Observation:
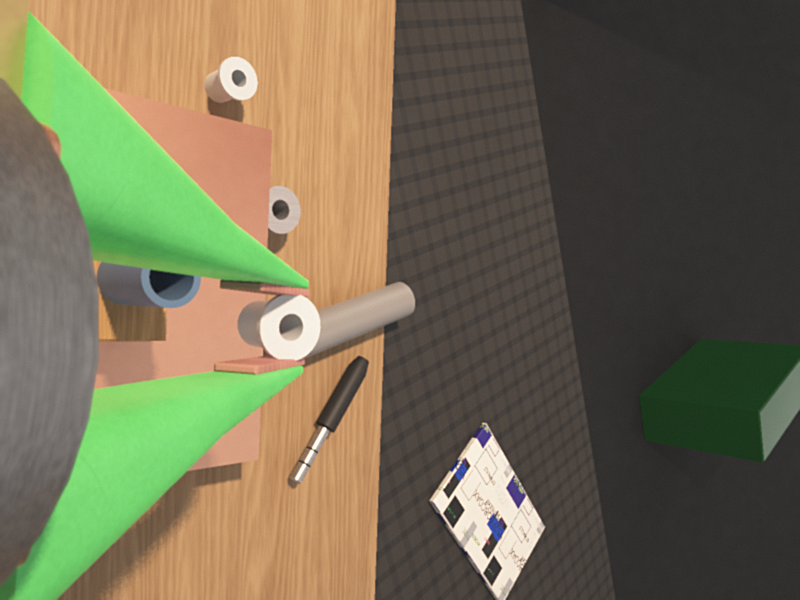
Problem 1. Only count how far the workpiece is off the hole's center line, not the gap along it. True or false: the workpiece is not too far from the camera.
False
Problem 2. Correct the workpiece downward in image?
No
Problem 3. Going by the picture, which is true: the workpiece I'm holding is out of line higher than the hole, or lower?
lower
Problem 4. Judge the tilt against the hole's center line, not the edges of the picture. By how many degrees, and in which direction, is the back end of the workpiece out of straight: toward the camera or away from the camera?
5°, toward the camera
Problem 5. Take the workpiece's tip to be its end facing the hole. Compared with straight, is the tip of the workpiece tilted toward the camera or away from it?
The tip is tilted 5° away from the camera.
